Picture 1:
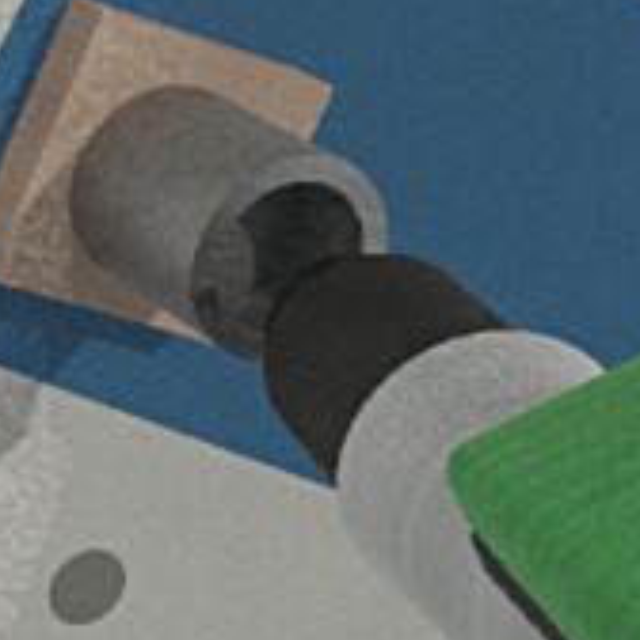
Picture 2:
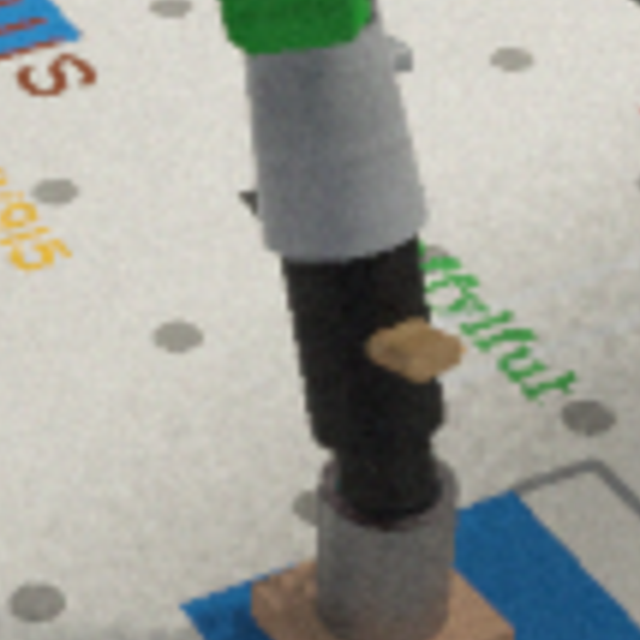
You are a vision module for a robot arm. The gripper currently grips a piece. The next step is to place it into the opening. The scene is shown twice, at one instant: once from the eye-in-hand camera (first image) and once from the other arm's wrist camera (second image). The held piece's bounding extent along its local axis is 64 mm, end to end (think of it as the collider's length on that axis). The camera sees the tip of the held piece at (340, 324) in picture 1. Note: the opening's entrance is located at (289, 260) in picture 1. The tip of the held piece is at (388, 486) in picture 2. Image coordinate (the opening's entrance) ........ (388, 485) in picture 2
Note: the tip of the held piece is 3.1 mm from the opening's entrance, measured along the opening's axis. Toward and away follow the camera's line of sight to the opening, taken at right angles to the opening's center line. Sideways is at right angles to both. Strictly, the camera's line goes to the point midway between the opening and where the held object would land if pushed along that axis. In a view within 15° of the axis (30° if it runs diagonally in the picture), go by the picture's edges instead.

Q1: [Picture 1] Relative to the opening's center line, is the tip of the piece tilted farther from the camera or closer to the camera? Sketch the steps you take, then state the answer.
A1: If it were straight, the piece would be seen about 39° from end-on
It's seen about 23° from end-on
Its back end leans 39 - 23 = 16° closer to the camera, so its tip points farther from the camera
So: farther

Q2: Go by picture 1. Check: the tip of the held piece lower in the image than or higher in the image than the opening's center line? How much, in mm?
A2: lower, 1.6 mm

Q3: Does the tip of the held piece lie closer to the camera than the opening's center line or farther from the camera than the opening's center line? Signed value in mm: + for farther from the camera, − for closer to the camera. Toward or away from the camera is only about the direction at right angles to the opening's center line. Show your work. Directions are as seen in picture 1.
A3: Picture 1: tip at (340, 324), opening at (289, 260)
Picture 2: tip at (388, 486), opening at (388, 485)
Let g be the gap along the axis, d the offset away from picture 1's camera, and s the offset downward in picture 1
s ≈ 1.6 mm
In picture 1 it looks 4.6 mm out along the axis: 0.61 g + 0.79 d - 0.01 s = 4.6
In picture 2 it looks -0.1 mm out along the axis: 0.76 g - 0.59 d - 0.28 s = -0.1
Solving: g = 3.1 mm, d = 3.4 mm
So: 3.4
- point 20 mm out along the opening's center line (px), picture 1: (485, 378)
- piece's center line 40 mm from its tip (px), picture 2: (321, 84)
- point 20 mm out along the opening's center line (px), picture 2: (399, 317)
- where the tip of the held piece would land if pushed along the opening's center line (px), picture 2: (386, 511)
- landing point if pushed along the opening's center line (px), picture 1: (311, 306)

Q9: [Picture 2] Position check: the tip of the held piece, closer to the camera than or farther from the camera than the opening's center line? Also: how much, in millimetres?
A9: closer, 3.8 mm

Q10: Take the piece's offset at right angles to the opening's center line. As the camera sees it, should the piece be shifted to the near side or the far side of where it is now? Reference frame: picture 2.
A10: the far side
